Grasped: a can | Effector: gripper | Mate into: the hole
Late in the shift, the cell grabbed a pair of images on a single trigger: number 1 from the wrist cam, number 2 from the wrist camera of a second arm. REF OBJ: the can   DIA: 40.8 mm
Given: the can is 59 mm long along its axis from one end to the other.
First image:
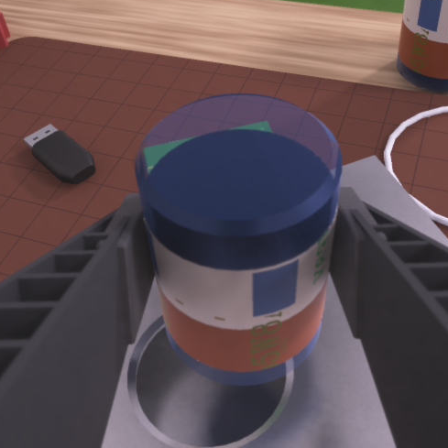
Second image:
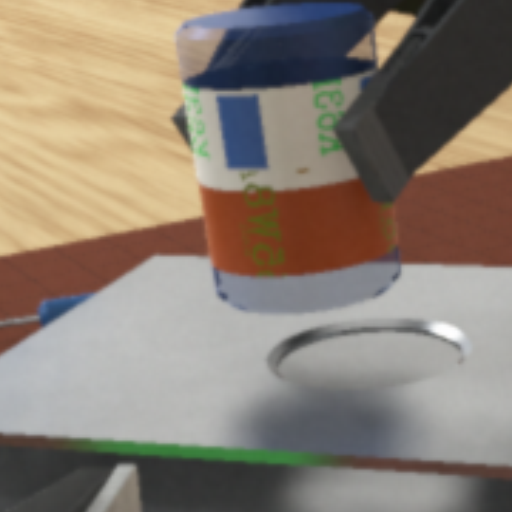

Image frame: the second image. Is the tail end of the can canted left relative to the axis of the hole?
yes
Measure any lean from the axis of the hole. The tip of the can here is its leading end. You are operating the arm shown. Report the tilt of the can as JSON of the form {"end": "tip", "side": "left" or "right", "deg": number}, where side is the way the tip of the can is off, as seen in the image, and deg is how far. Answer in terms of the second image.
{"end": "tip", "side": "right", "deg": 1.8}
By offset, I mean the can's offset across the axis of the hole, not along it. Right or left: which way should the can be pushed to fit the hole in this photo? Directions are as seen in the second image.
It should be pushed to the right.
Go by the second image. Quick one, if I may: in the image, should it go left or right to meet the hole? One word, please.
right
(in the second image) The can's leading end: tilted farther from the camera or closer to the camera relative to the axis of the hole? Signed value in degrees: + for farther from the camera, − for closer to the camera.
-1.6
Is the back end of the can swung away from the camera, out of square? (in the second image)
Yes
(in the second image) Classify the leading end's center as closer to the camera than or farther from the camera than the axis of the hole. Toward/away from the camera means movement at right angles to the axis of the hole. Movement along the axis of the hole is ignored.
farther
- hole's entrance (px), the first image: [209, 368]
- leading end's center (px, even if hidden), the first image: [242, 316]
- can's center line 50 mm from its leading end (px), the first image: [238, 181]
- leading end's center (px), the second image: [310, 288]
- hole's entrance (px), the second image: [369, 351]
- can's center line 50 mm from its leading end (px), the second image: [279, 58]
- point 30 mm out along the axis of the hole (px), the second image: [357, 222]
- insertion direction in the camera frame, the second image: [0.04, 0.91, 0.41]
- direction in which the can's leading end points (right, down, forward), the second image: [0.07, 0.92, 0.39]
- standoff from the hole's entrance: 15.1 mm
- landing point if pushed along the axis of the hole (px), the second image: [316, 352]
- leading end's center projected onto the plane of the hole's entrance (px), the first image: [246, 346]
